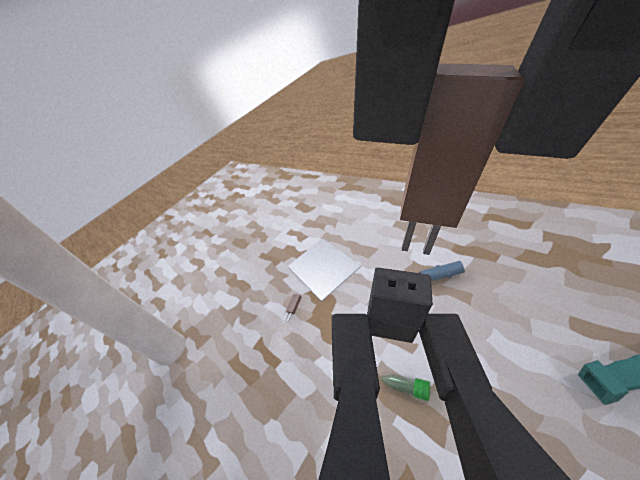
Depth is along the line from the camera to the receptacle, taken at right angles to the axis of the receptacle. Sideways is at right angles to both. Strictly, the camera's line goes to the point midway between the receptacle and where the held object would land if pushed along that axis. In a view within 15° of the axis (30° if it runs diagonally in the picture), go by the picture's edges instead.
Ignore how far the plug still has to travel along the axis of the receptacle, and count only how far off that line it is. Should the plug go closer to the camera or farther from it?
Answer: Closer
